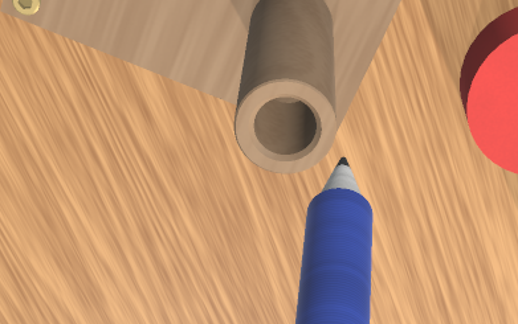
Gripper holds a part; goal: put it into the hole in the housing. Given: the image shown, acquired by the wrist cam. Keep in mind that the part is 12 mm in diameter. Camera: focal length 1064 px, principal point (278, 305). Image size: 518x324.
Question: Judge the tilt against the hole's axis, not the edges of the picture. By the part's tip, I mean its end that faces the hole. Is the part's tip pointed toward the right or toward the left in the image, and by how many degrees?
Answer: Toward the right, 3°
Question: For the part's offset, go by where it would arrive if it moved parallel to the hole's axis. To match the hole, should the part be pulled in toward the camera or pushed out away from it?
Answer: Pulled in
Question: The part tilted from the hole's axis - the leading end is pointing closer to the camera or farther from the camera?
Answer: Closer
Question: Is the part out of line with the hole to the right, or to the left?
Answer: right
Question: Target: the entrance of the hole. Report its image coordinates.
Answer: (285, 128)
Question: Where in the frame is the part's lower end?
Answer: (343, 159)
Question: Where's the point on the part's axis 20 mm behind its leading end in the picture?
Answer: (339, 221)
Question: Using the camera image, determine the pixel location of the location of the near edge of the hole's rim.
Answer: (284, 98)
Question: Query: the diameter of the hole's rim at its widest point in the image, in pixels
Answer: 63
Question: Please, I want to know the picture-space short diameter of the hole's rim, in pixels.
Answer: 58
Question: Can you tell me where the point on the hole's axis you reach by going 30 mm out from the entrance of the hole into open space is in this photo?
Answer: (280, 198)
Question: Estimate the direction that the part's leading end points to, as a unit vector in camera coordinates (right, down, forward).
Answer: [0.08, -0.66, 0.74]
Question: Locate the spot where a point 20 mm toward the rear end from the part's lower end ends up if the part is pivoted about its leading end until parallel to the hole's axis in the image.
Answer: (345, 208)
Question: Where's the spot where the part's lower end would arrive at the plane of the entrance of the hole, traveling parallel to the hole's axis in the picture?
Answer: (342, 139)
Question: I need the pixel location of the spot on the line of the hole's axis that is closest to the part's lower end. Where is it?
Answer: (283, 148)
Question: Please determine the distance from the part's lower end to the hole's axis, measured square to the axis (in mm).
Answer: 11.8
